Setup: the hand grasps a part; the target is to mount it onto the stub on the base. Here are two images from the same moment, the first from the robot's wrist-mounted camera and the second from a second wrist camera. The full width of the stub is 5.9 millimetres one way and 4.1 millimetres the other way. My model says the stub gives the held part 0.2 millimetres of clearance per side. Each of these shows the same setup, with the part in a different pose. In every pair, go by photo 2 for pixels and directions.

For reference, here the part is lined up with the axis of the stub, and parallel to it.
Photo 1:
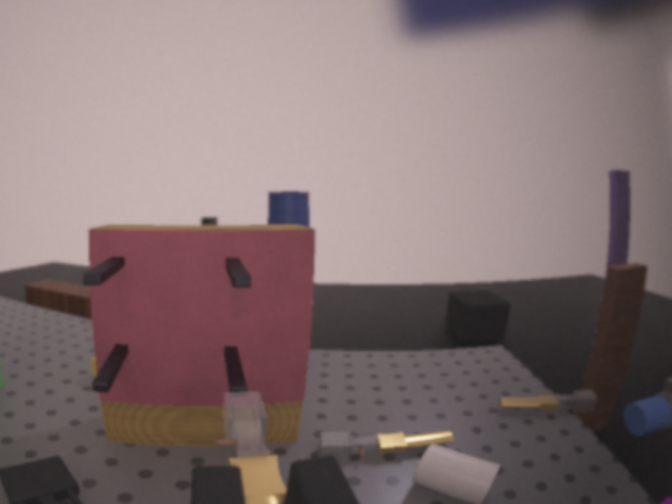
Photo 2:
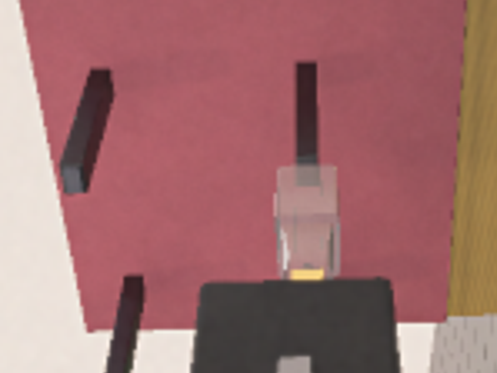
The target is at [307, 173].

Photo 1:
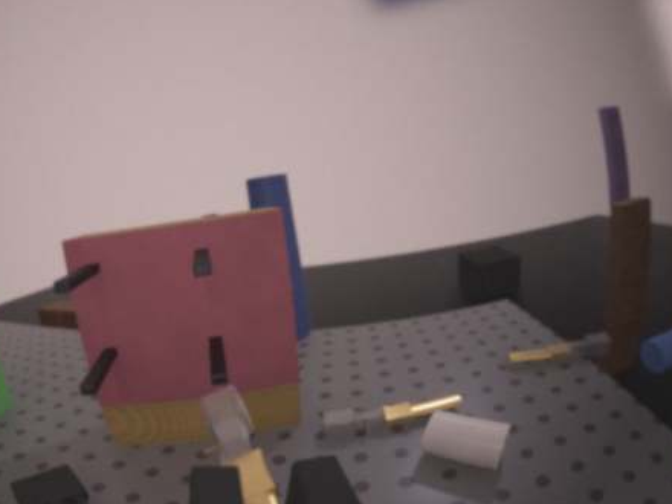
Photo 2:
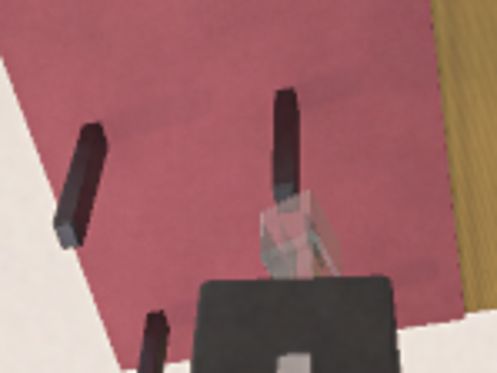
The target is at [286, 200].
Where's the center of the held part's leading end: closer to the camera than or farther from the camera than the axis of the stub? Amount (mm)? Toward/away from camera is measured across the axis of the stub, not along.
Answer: Closer, 0.4 mm

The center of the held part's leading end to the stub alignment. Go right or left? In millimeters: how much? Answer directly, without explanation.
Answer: Left, 2.5 mm

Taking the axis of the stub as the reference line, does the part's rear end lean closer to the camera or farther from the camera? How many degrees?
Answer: Closer, 6 degrees

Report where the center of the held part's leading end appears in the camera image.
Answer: [300, 228]

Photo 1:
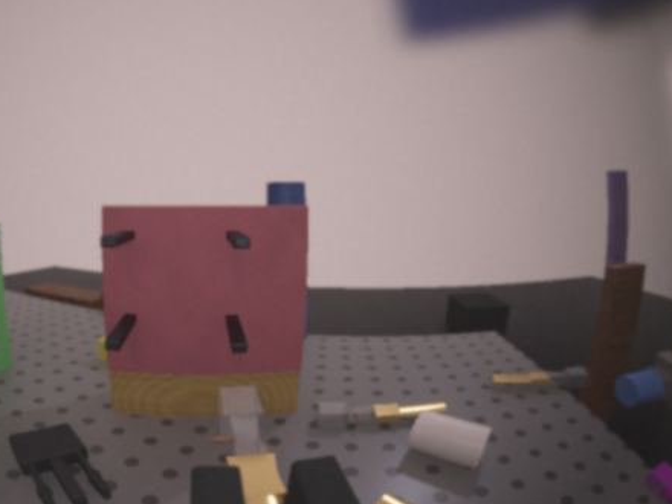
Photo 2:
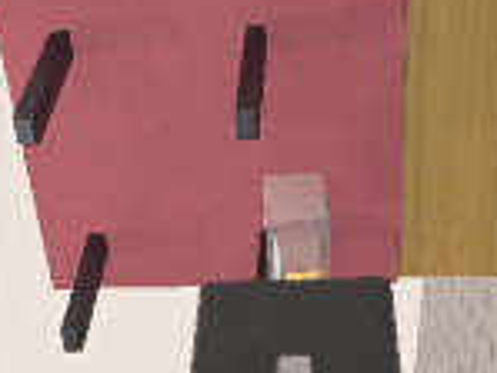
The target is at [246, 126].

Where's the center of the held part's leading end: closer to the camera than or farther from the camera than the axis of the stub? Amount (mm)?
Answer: Farther, 2.1 mm

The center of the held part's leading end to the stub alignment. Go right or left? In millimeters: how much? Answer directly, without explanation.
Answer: Left, 8.9 mm

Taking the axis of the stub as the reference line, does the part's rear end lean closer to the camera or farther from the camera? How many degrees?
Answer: Closer, 2 degrees

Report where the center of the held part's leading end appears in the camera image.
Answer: [294, 204]

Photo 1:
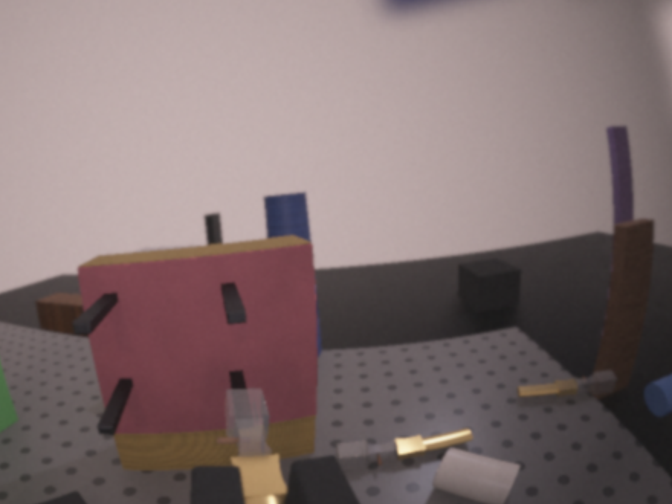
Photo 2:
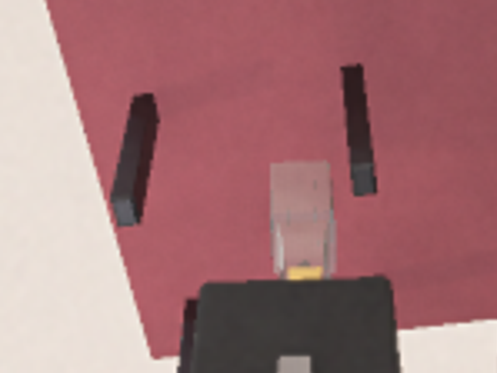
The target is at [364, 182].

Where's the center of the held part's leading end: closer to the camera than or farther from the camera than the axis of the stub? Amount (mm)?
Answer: Farther, 0.8 mm

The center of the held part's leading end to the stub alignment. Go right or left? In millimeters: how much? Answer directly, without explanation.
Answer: Right, 10.3 mm

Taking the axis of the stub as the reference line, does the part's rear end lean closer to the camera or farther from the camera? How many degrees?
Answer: 0 degrees

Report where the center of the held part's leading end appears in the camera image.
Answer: [300, 191]

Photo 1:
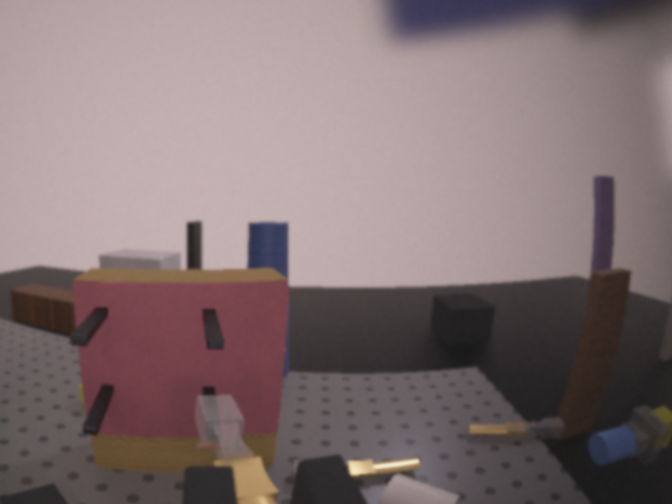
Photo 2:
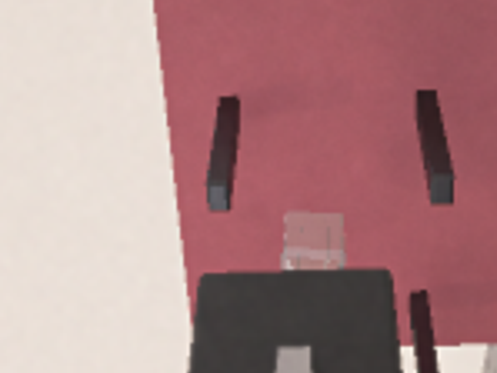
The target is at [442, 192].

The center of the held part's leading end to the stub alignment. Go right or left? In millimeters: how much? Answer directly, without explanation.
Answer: Right, 22.8 mm

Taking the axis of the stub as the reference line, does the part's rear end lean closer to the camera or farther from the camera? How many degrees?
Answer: Closer, 7 degrees

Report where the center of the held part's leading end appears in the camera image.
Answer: [313, 243]
